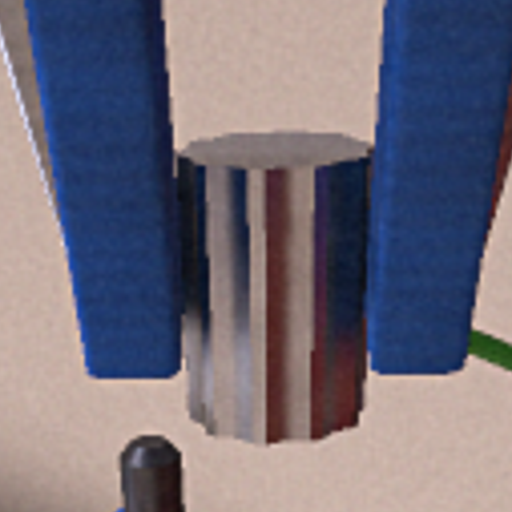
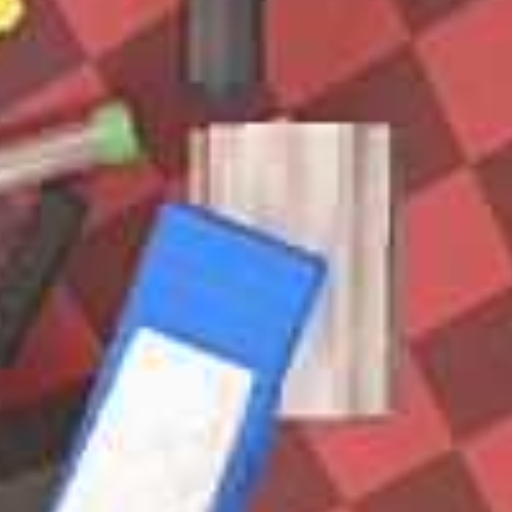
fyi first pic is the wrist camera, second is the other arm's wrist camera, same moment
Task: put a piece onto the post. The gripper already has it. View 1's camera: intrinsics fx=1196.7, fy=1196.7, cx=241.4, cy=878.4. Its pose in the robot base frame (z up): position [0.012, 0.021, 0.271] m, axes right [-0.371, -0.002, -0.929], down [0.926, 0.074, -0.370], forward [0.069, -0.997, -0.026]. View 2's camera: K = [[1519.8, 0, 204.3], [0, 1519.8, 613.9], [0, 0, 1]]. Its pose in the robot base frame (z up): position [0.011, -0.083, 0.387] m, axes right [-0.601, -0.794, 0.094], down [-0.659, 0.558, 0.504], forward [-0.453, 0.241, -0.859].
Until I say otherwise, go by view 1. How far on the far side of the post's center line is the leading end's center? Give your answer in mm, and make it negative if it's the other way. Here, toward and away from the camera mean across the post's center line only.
3.5
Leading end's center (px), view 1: [276, 411]
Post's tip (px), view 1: [149, 441]
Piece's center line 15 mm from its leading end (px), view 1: [276, 211]
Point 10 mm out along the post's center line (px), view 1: [139, 311]
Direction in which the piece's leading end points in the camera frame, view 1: [0.02, 0.76, 0.65]
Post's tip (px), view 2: [222, 103]
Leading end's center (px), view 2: [297, 133]
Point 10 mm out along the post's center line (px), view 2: [222, 266]
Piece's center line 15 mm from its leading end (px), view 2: [295, 352]
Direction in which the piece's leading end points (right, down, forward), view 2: [0.00, -0.98, -0.20]
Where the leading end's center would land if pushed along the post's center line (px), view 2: [297, 121]
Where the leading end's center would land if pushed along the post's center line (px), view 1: [276, 421]
